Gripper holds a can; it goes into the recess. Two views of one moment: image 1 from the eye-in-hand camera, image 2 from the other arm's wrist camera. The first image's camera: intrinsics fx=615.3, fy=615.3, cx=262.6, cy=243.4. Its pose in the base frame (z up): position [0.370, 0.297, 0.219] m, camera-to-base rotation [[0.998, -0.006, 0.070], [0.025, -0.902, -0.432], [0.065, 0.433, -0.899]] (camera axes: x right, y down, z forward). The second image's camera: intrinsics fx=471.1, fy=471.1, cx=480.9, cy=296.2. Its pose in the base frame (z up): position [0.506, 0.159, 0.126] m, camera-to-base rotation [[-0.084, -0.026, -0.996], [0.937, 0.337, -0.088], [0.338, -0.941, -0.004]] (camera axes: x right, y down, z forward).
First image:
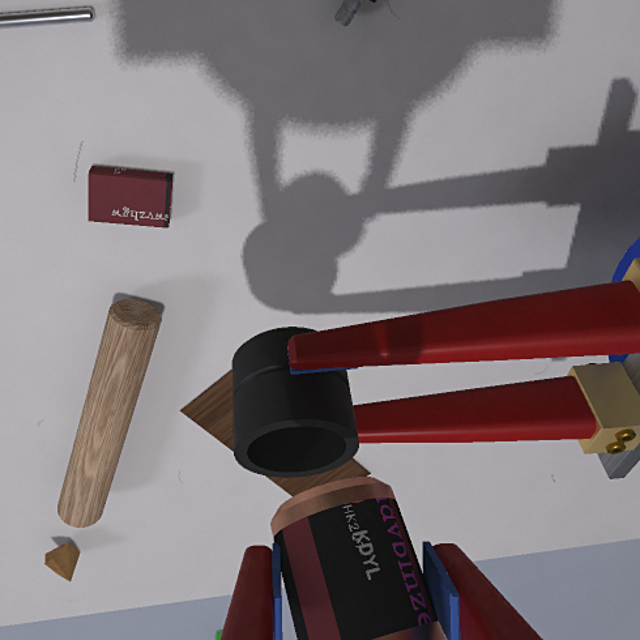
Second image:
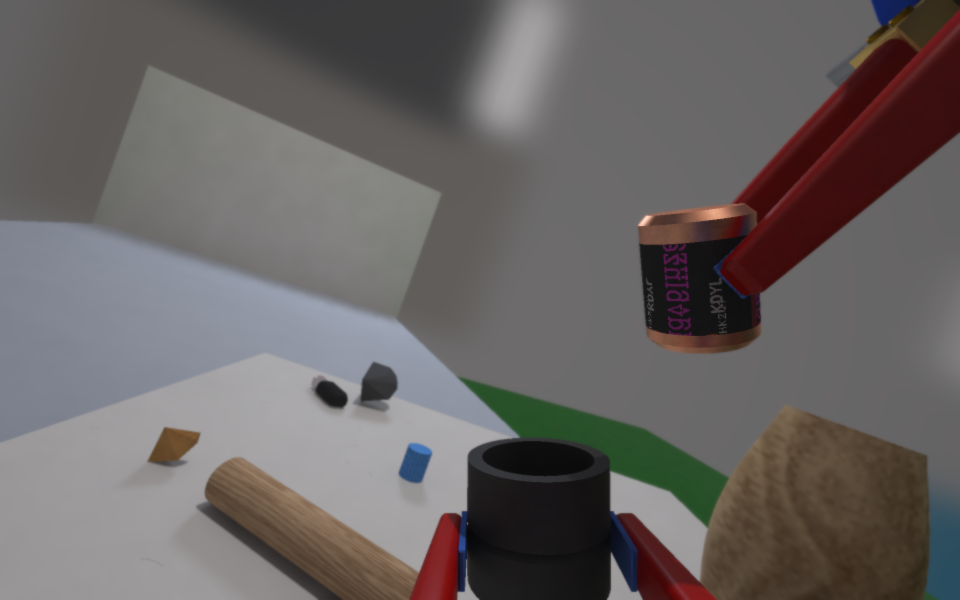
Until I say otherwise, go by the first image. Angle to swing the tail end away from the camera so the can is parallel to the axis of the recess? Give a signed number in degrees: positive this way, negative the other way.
-8
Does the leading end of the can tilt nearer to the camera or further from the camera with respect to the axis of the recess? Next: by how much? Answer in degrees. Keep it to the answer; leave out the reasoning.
nearer, 8°
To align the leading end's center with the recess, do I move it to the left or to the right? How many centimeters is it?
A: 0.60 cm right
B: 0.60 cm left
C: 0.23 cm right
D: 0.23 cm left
B
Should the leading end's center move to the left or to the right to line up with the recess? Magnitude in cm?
left, 0.60 cm
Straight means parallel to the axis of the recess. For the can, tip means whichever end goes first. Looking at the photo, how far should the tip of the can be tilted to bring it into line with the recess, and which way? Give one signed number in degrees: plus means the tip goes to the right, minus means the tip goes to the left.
10°
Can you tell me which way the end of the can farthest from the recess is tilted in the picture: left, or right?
Right
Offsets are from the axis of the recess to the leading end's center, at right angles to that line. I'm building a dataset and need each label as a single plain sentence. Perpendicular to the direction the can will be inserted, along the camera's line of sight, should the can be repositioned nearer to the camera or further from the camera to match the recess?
It should be repositioned further from the camera.
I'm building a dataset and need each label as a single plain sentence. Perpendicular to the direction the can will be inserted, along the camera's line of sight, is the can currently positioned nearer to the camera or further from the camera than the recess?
It is positioned nearer to the camera.
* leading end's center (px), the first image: (328, 496)
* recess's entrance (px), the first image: (296, 450)
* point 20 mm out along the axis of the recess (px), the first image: (304, 527)
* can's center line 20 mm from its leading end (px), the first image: (362, 613)
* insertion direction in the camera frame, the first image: [-0.05, -0.71, 0.70]
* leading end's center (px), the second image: (701, 340)
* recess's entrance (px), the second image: (537, 456)
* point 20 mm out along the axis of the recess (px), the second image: (537, 373)
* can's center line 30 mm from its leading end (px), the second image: (693, 212)
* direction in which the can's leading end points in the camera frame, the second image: [0.13, 0.98, 0.16]
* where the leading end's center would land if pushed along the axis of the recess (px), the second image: (703, 461)
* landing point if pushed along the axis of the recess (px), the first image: (312, 371)
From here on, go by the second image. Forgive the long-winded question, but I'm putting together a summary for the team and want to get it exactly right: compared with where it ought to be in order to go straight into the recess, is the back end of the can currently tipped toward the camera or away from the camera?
Toward
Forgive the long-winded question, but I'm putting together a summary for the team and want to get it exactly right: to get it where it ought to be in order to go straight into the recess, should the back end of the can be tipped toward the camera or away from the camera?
Away
